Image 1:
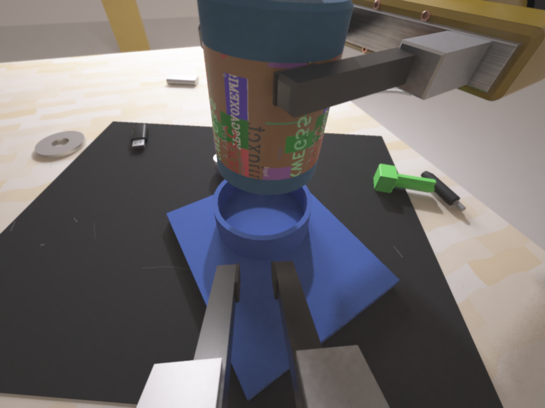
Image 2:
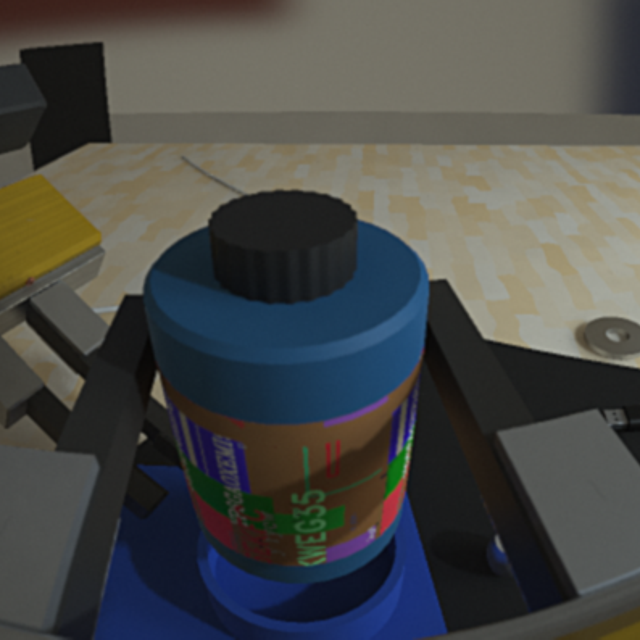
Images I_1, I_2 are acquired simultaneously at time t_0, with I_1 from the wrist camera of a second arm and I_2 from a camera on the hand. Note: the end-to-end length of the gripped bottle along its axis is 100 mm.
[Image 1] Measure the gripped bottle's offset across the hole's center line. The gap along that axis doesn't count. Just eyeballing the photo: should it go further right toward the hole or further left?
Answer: It should go further left.
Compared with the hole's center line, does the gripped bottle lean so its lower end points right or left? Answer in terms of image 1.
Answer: left
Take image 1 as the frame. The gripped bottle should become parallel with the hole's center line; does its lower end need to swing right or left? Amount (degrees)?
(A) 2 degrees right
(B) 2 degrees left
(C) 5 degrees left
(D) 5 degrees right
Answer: A
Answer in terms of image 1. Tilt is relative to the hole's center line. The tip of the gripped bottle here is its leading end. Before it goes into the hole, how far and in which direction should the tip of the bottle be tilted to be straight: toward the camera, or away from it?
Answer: 2° away from the camera
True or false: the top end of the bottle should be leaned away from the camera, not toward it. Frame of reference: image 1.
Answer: False
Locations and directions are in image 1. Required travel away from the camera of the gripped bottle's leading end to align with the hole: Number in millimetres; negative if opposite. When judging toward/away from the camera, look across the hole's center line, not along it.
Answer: -2
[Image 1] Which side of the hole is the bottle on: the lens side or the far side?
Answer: the far side
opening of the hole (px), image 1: (262, 198)
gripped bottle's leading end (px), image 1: (266, 163)
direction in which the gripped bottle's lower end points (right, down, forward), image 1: [-0.06, 0.71, 0.71]
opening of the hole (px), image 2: (301, 544)
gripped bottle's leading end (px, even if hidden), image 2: (299, 500)
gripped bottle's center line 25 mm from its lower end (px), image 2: (295, 452)
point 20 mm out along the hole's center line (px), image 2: (298, 513)
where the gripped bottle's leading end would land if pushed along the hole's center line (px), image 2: (303, 551)
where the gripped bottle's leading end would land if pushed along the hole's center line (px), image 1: (266, 196)
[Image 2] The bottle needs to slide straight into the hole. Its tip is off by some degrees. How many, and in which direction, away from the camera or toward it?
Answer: 3 degrees, away from the camera.
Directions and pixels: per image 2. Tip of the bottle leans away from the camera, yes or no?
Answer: Yes
